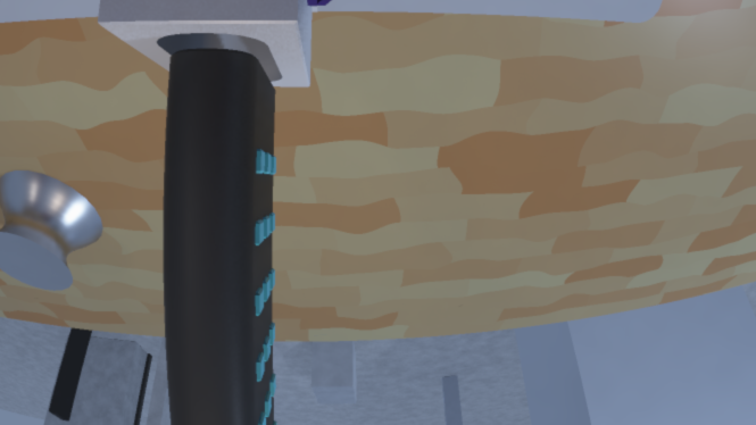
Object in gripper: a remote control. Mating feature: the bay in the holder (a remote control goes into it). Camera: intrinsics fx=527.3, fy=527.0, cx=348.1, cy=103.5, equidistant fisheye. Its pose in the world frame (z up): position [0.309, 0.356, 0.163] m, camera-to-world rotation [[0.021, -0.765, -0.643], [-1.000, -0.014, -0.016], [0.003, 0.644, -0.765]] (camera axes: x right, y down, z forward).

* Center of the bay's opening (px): [227, 63]
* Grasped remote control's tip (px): [230, 73]
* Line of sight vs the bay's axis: 78°
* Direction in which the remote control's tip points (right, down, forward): [0.01, -0.99, 0.14]
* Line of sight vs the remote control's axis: 79°
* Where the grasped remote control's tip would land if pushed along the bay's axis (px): [230, 60]
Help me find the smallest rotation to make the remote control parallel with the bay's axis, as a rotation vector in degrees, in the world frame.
[0, -1, 0]
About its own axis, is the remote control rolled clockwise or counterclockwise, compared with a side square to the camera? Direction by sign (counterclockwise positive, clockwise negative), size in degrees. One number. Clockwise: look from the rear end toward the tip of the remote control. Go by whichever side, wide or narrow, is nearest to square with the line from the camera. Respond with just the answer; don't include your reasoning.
11
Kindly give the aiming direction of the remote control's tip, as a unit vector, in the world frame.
[0.67, 0.00, -0.75]
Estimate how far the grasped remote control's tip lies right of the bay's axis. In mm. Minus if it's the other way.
0.6
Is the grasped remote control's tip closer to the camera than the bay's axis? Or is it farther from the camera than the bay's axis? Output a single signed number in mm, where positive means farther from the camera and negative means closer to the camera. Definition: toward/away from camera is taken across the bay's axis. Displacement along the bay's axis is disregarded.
-2.7
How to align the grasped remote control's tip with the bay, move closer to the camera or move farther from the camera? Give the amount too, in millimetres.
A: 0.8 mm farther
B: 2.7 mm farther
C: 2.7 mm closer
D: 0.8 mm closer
B
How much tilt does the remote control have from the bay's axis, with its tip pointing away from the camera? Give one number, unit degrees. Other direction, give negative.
1
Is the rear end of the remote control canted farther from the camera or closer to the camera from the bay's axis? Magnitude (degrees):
Closer, 1°
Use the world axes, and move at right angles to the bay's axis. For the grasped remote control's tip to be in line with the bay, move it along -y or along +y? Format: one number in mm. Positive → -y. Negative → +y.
-1.2
